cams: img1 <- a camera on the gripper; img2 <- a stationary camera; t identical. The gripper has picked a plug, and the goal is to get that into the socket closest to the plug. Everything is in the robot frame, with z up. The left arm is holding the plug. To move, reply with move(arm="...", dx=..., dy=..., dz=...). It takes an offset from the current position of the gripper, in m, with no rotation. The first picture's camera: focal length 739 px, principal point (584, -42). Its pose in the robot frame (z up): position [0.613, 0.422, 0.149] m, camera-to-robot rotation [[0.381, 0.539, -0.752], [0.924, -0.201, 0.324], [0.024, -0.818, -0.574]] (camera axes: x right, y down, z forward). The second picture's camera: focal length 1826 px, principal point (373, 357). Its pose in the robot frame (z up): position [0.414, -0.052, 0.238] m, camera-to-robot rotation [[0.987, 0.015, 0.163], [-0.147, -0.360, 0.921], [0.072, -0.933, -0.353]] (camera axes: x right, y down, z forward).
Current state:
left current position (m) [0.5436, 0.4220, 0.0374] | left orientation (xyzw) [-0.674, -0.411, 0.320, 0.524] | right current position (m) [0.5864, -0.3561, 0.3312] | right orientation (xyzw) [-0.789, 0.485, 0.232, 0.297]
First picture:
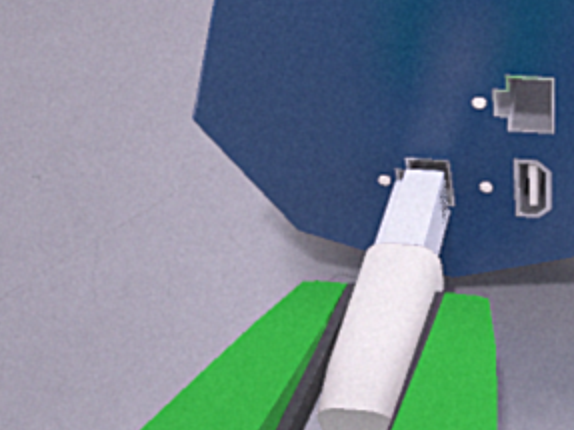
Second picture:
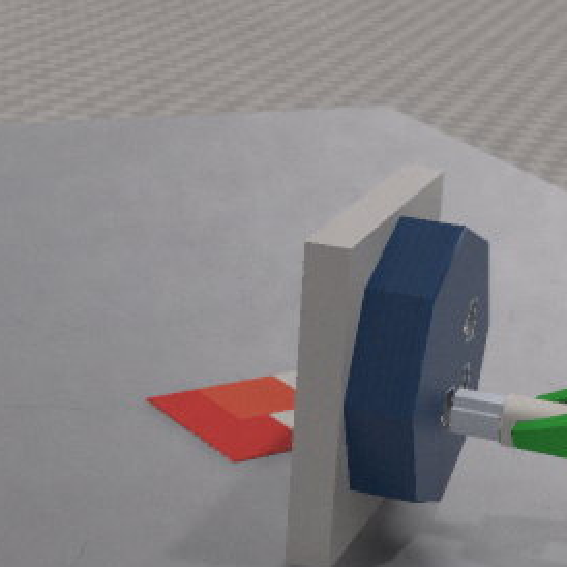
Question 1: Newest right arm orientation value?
[-0.789, 0.485, 0.232, 0.297]
